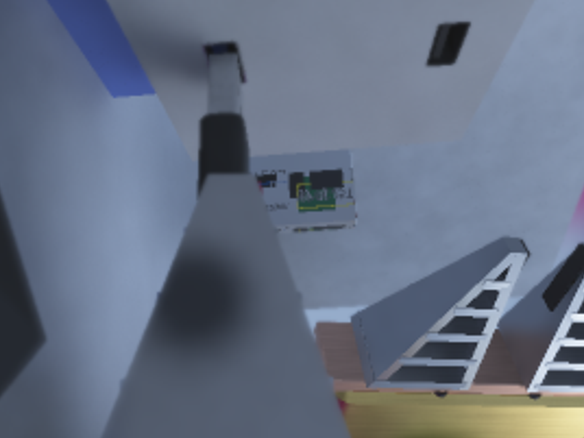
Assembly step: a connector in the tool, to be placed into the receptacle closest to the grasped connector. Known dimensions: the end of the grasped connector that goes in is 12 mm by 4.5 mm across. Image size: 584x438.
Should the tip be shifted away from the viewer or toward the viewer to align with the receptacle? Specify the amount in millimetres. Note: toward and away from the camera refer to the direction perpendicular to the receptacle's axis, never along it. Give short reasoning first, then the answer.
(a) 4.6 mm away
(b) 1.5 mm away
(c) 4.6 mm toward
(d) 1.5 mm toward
Tip at x=227, y=74, receptacle at x=225, y=64
Gap along the axis ≈ 1.0 mm
Pushed straight in, it lands at x=226, y=69
Its miss has a component of 4.7 px away from the viewer
Scale that way ≈ 3.15 px/mm
Offset = 4.7 / 3.15 = 1.5 mm
So: d
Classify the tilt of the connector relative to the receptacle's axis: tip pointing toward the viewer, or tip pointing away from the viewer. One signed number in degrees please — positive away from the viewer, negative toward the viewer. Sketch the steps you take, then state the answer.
If it were straight, the connector would be seen about 59° from end-on
It's seen about 54° from end-on
Its back end leans 59 - 54 = 5° toward the viewer, so its tip points away from the viewer
So: 5
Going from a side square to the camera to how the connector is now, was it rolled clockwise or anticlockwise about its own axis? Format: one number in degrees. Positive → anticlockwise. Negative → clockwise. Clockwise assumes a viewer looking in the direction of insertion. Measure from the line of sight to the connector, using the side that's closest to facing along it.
7
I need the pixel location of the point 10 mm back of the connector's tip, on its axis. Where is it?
x=226, y=124
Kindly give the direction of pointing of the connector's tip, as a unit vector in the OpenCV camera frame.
[-0.02, -0.92, 0.39]
